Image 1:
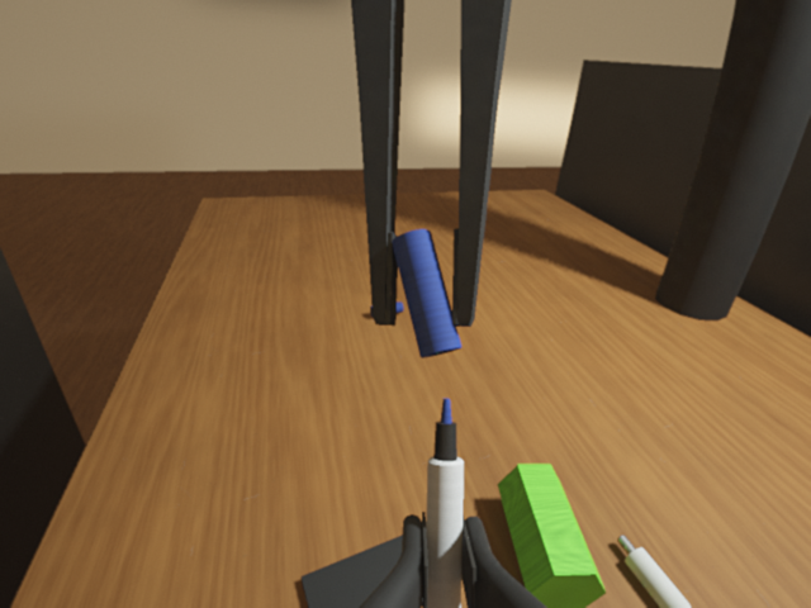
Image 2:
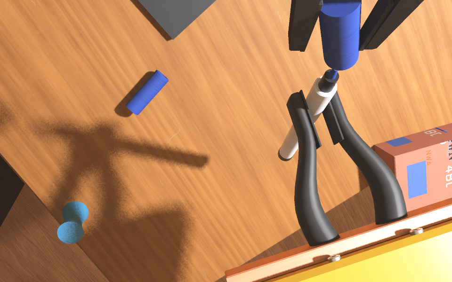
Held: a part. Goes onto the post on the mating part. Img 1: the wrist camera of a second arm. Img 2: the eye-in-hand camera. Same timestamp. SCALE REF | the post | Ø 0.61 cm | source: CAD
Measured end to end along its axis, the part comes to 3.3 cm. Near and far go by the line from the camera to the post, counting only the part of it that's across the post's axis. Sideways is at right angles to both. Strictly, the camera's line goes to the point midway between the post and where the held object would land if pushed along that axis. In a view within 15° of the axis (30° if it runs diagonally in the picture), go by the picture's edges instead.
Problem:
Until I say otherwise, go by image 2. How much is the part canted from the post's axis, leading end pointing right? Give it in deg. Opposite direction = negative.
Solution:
+13.8
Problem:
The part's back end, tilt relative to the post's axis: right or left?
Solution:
left
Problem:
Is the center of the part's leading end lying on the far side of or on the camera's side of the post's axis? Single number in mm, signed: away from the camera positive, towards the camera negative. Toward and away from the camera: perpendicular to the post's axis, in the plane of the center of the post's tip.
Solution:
-1.5
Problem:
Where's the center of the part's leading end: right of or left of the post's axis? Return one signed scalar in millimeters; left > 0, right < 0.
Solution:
+0.8
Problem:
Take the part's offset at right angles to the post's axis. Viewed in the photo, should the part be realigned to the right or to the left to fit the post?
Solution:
Right
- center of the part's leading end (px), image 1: [441, 353]
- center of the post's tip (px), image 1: [446, 398]
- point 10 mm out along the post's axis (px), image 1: [447, 360]
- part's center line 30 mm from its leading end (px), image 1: [413, 247]
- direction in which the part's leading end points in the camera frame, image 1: [0.23, 0.95, -0.19]
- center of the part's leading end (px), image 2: [341, 55]
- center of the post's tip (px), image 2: [335, 68]
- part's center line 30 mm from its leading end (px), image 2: [339, 3]
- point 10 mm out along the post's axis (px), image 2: [343, 55]
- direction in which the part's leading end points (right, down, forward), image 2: [0.27, 0.27, 0.93]
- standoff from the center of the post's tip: 11.8 mm
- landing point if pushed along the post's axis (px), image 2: [332, 70]
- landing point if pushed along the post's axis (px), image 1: [440, 398]
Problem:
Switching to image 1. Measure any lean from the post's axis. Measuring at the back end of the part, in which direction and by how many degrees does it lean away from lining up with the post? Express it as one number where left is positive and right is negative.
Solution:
+15.6°
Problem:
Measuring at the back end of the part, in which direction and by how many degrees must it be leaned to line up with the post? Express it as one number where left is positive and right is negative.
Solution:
-15.6°
